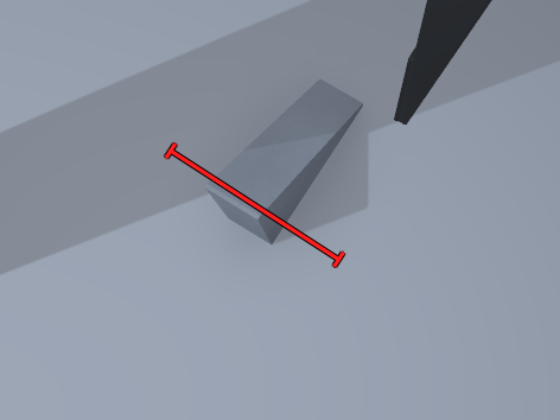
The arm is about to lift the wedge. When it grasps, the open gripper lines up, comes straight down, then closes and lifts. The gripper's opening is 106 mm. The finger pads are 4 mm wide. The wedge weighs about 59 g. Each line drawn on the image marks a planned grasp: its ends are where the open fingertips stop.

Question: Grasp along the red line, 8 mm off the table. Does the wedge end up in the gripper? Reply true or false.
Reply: true
